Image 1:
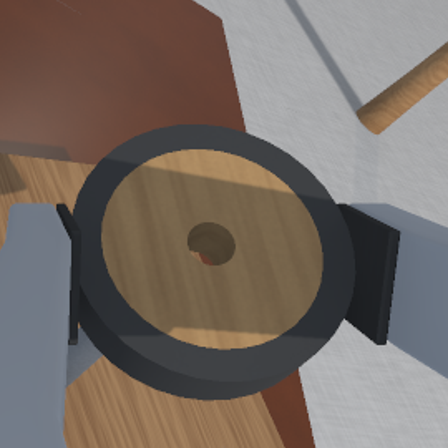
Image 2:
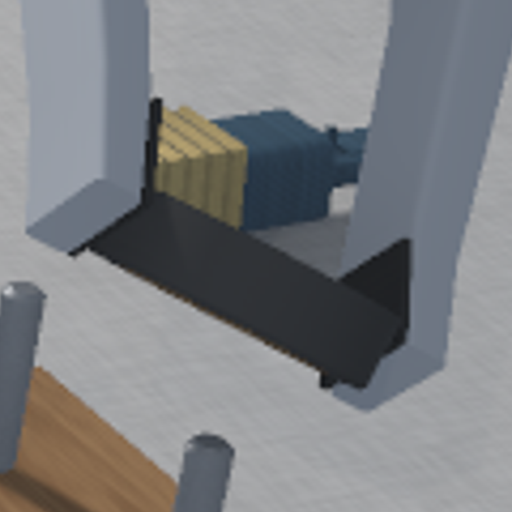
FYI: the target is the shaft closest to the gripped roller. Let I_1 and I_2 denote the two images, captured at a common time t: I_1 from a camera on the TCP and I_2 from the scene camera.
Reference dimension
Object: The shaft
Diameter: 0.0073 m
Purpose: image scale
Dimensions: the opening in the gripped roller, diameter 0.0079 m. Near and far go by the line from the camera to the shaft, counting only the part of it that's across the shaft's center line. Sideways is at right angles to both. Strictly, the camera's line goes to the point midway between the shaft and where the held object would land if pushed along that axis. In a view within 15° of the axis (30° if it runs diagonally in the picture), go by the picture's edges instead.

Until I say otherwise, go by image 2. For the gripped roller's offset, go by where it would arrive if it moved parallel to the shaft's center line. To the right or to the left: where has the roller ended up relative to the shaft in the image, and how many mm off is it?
To the left, 2.2 mm
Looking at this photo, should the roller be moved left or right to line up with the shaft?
It should be moved right.
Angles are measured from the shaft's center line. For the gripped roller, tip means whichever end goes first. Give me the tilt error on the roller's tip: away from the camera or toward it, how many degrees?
Toward the camera, 22.8°
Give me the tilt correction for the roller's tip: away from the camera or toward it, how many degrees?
Away from the camera, 22.8°
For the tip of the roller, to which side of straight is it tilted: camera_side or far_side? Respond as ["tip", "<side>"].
["tip", "camera_side"]
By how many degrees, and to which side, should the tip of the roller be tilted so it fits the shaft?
15.8° to the right
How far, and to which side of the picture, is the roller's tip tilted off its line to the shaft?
15.8° to the left
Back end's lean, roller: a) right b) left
a
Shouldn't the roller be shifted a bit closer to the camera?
Yes
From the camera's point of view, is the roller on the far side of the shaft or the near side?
The far side
